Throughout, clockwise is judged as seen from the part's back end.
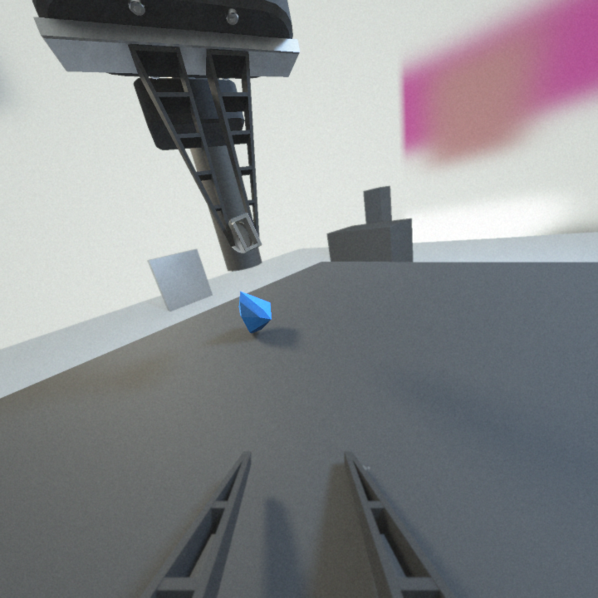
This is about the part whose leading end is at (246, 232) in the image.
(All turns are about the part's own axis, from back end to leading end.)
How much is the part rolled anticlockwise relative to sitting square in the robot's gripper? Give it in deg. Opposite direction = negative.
-11
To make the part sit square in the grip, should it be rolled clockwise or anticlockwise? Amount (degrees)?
anticlockwise, 11°
